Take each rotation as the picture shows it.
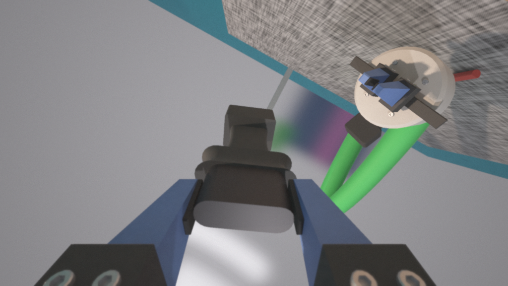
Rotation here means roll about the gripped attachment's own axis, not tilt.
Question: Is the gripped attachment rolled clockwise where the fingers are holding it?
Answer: yes
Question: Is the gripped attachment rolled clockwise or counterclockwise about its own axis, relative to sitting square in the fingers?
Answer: clockwise
